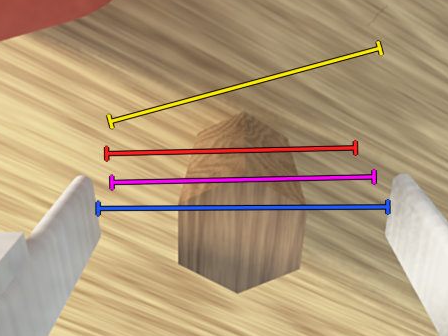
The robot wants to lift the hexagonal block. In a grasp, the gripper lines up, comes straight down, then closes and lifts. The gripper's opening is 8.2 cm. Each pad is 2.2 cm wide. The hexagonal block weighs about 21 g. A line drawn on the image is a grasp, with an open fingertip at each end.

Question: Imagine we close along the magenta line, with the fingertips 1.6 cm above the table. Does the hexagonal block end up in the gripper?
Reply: Yes.
